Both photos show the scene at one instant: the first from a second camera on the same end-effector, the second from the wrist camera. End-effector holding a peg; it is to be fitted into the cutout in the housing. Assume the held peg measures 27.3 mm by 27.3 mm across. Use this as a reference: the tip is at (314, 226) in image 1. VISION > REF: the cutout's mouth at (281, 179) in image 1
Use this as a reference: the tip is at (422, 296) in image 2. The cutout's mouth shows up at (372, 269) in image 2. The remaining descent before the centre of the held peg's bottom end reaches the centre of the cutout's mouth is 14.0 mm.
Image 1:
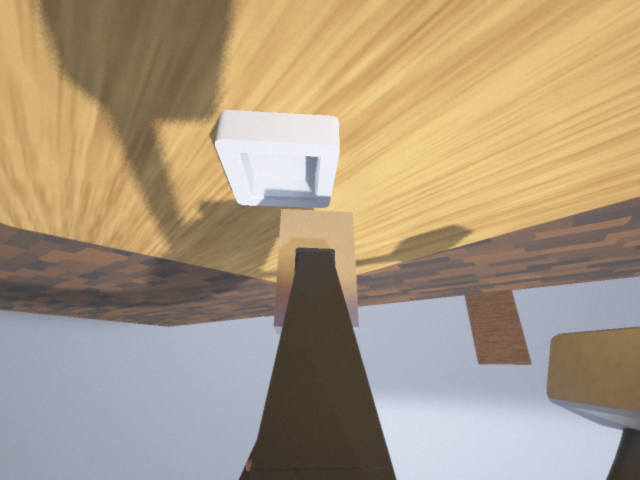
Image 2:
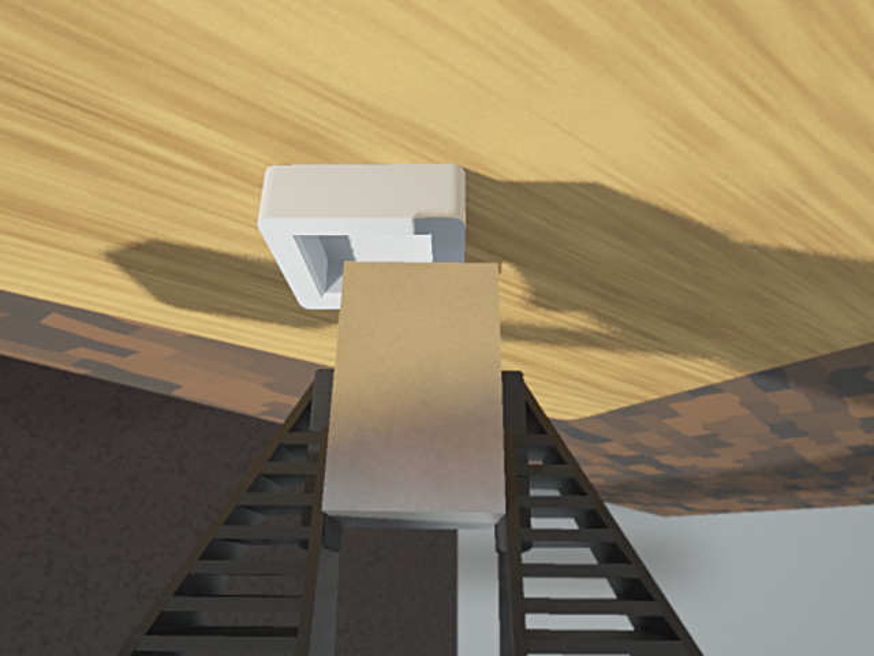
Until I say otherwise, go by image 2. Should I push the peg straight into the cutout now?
Not yet. Shift the peg 11.0 mm left and 15.5 mm farther from the camera. Then slide it straight in.
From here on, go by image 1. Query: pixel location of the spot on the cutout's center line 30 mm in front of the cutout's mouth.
(276, 249)
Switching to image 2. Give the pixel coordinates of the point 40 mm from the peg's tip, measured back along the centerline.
(416, 506)
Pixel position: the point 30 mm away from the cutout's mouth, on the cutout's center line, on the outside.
(364, 395)
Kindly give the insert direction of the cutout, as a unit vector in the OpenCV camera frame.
[0.01, -0.92, 0.40]
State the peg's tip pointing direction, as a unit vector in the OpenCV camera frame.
[0.02, -0.92, 0.40]
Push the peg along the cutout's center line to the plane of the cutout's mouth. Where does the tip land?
(424, 236)
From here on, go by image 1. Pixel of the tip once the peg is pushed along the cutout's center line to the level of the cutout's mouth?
(315, 198)
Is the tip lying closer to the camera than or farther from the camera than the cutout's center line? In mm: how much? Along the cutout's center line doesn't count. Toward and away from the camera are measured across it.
farther, 12.2 mm
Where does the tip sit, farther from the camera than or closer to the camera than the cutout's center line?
farther
